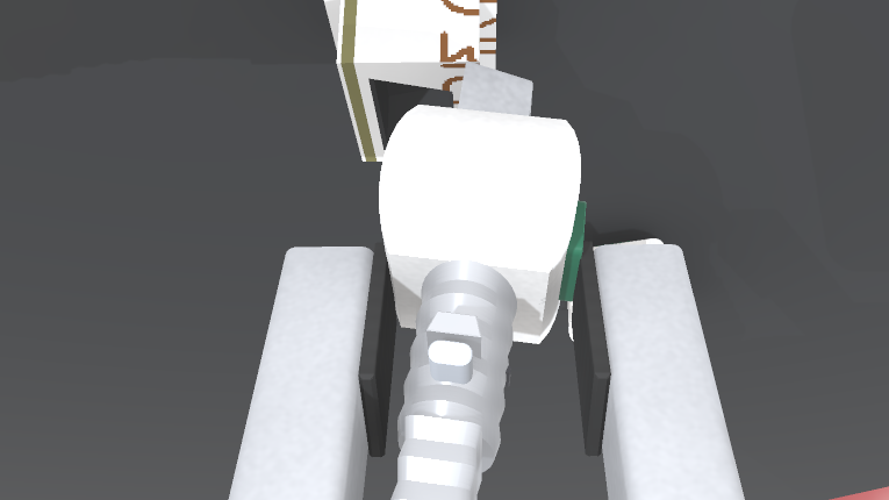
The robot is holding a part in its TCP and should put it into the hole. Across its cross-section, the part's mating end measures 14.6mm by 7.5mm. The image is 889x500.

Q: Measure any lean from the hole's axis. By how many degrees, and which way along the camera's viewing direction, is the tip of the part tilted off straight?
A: 7° away from the camera
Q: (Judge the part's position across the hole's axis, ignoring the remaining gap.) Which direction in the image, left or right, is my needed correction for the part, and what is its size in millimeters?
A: Left, 10.0 mm
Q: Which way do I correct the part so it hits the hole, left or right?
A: left
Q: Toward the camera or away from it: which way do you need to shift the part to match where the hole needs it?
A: Away
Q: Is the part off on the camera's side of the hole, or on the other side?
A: the camera's side
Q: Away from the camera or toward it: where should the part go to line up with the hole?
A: Away from it
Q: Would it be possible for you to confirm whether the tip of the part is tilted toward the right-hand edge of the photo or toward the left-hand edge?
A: It is tilted toward the right-hand edge.
